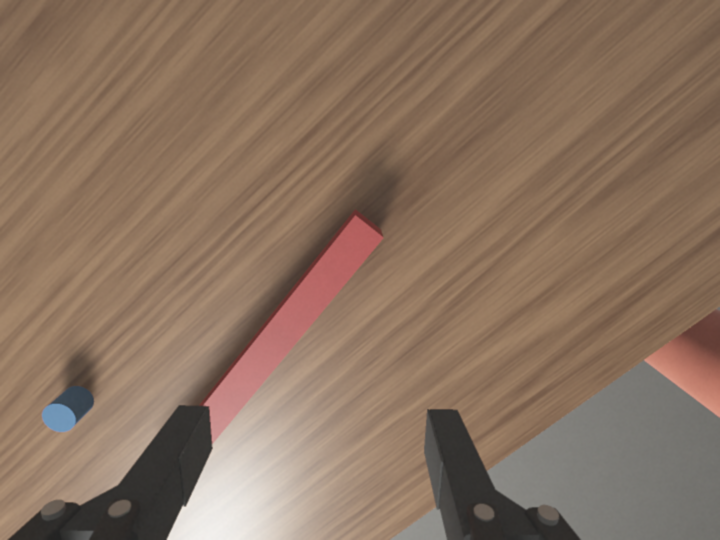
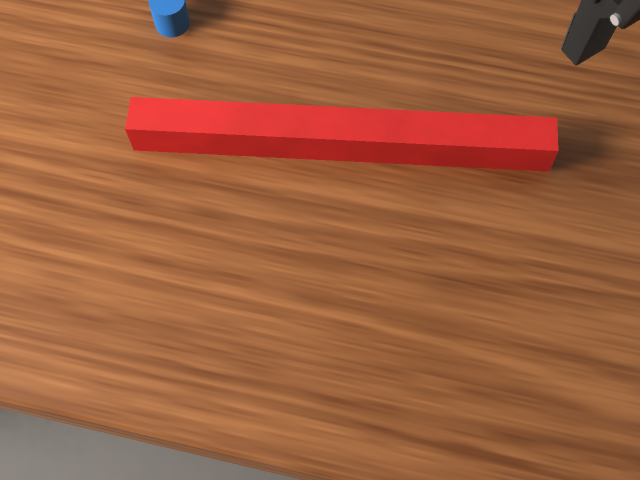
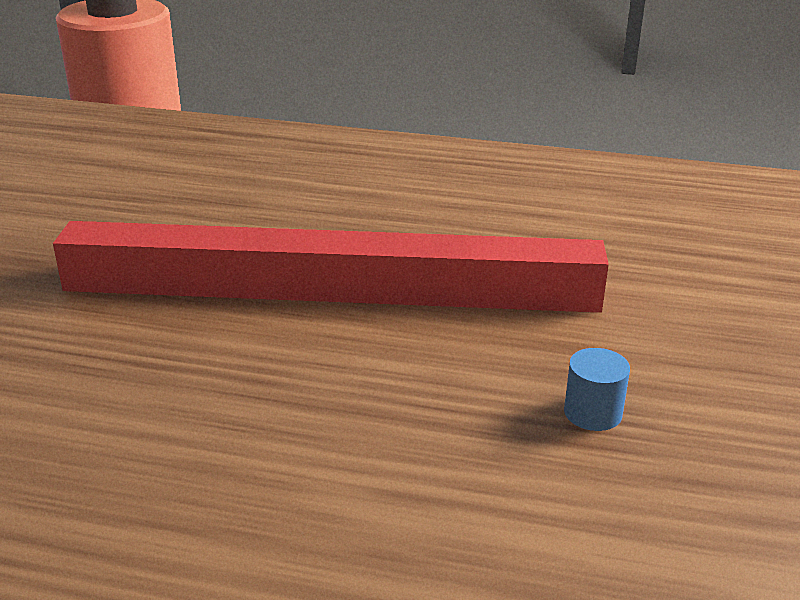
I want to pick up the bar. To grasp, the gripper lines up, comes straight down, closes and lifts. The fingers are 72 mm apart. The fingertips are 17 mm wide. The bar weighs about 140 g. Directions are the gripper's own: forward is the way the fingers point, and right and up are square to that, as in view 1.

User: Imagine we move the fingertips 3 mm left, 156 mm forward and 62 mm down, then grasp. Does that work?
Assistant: No

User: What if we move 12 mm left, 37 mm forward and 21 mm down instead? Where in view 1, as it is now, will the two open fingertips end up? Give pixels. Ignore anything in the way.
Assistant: (212, 416) and (380, 419)

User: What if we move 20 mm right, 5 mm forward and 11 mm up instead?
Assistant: (273, 392) and (484, 395)

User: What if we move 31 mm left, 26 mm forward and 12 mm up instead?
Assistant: (150, 357) and (338, 360)

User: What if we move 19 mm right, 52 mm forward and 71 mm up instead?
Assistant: (286, 196) and (463, 200)

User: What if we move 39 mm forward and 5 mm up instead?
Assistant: (239, 359) and (411, 361)

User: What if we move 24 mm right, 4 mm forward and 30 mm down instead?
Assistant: (286, 493) and (482, 495)
